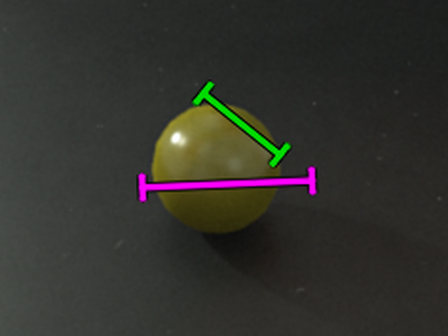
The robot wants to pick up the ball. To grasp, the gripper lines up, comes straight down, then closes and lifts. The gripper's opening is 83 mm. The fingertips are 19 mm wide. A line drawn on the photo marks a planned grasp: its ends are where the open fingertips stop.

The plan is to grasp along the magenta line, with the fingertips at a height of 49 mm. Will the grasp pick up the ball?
No
